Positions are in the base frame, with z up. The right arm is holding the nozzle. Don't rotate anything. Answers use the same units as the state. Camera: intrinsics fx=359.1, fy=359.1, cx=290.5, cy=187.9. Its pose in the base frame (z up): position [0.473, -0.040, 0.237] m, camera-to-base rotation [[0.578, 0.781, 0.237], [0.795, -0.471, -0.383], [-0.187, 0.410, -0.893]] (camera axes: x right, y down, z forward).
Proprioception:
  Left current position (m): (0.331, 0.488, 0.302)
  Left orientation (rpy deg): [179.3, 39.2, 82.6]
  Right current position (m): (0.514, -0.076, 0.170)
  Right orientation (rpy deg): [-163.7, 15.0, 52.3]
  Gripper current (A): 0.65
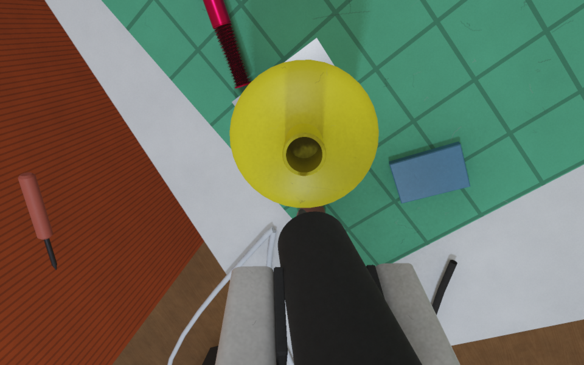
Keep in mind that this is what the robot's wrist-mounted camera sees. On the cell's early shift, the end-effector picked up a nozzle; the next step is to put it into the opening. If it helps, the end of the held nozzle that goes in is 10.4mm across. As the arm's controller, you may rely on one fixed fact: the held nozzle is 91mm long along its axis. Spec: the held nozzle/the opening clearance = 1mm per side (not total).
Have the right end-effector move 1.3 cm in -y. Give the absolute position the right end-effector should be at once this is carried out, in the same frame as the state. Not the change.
(0.514, -0.089, 0.170)
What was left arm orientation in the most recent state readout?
[179.3, 39.2, 82.6]
